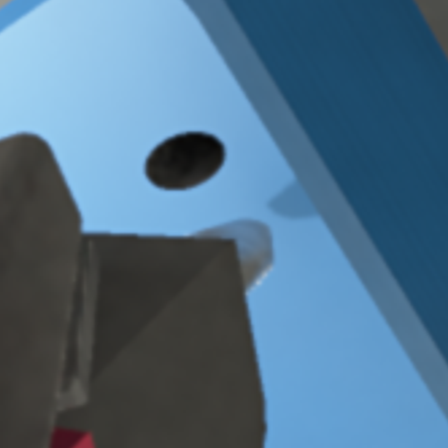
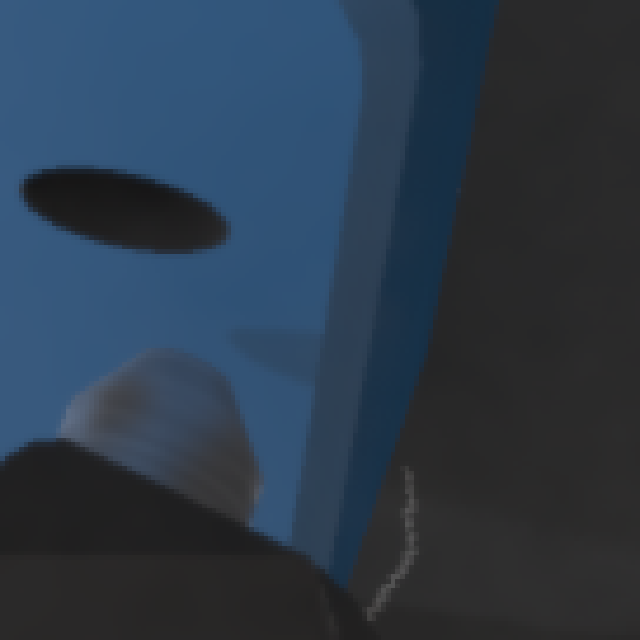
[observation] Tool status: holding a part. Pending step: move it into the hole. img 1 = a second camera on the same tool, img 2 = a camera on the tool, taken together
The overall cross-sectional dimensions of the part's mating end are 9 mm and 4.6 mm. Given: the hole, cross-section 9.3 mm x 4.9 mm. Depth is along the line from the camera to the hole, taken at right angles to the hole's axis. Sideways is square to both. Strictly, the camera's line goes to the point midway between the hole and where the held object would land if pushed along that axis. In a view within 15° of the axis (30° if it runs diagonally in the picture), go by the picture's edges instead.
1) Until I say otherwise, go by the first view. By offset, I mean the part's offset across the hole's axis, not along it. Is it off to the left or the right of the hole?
right
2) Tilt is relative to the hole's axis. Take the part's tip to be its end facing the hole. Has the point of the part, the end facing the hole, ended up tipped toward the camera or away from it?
Away from it
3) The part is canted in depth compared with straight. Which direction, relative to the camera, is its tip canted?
Away from the camera
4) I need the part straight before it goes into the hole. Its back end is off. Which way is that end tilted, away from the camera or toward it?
Toward the camera.
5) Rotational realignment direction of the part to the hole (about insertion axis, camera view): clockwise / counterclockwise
counterclockwise
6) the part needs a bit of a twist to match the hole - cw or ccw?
ccw
